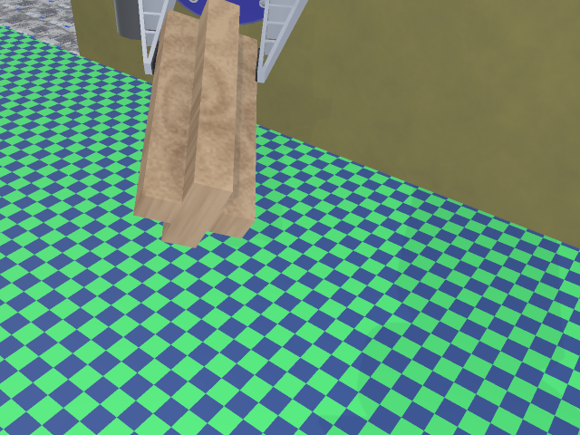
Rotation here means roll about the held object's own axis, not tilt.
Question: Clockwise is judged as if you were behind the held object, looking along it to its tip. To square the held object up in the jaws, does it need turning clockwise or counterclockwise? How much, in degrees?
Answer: 22 deg clockwise

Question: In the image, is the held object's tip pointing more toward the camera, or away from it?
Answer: Toward

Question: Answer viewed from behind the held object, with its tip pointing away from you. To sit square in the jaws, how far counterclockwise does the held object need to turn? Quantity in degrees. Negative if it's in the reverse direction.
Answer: -22

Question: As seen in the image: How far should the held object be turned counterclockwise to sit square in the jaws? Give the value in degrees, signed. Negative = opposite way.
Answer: +22
